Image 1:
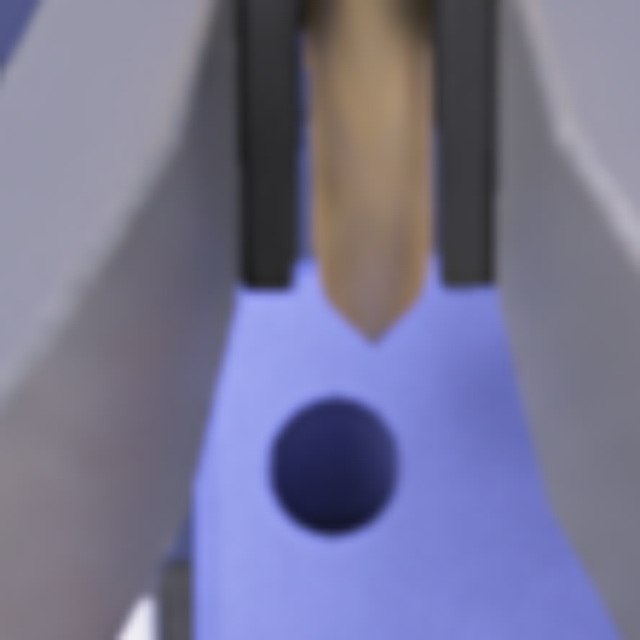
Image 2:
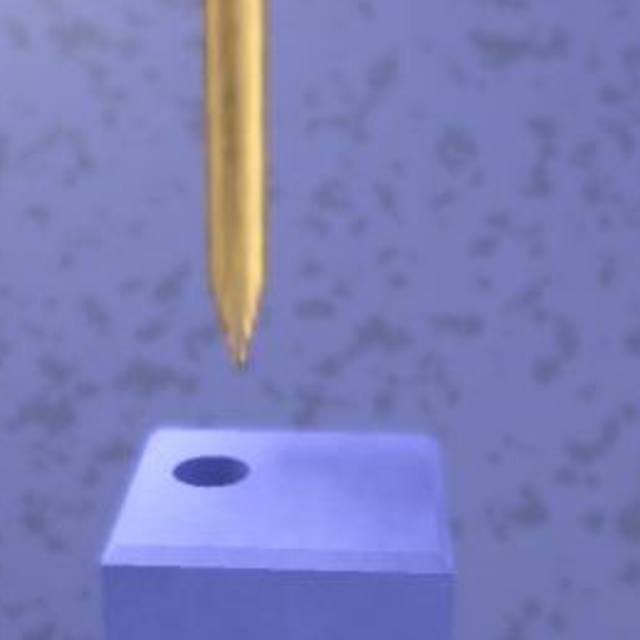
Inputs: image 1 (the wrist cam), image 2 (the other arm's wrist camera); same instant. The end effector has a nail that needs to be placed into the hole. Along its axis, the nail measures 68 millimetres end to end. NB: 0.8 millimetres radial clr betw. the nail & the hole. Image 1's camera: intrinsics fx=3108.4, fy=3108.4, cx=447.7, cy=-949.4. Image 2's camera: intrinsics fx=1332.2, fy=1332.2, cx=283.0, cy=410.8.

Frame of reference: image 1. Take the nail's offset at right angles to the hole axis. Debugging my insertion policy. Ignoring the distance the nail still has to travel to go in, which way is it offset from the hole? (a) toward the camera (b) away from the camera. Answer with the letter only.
b
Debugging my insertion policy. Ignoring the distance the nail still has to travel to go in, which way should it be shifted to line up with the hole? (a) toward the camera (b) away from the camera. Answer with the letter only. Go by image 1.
a
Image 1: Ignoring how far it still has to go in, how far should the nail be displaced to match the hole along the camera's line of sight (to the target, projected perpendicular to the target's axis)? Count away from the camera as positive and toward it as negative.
-3.8 mm
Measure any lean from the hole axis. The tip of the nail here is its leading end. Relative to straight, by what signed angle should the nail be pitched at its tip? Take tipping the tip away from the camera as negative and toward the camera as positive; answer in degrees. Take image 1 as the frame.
-5.1°
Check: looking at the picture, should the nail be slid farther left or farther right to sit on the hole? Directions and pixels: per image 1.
Farther left
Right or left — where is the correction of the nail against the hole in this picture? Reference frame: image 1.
Left
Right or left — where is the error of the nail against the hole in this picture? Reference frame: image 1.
Right
